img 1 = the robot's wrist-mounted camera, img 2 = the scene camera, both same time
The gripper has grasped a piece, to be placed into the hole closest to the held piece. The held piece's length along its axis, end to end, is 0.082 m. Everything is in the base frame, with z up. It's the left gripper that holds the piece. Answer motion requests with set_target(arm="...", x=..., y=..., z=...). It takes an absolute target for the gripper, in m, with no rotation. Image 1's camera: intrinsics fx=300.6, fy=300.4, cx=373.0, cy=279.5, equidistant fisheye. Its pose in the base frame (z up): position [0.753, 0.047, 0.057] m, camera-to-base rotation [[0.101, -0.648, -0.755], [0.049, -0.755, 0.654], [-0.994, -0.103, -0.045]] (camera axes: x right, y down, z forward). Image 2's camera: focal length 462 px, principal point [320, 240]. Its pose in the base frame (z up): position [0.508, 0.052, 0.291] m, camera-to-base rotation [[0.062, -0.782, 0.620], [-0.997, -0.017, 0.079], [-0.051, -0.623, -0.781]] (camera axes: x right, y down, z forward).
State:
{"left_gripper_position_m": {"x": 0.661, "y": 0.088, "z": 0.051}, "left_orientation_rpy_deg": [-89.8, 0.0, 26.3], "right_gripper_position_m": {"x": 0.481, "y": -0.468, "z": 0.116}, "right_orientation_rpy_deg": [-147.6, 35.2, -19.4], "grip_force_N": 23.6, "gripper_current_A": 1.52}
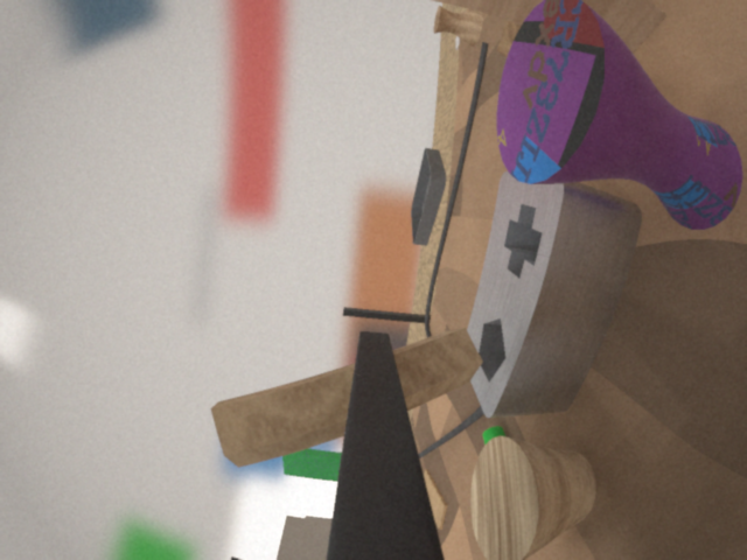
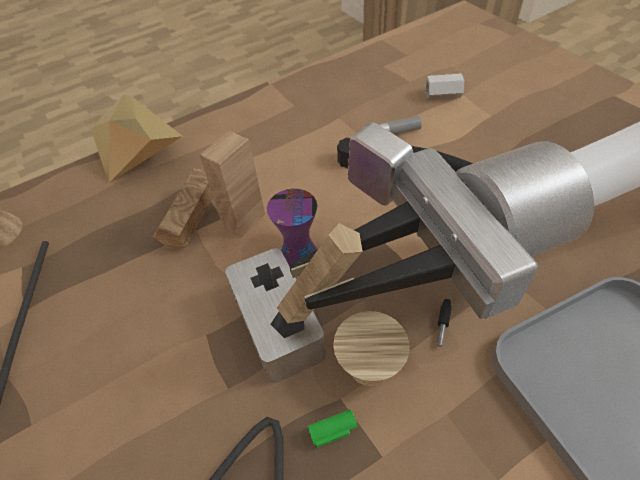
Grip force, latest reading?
23.6 N

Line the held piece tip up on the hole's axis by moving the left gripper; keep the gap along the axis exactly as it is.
set_target(arm="left", x=0.659, y=0.091, z=0.051)
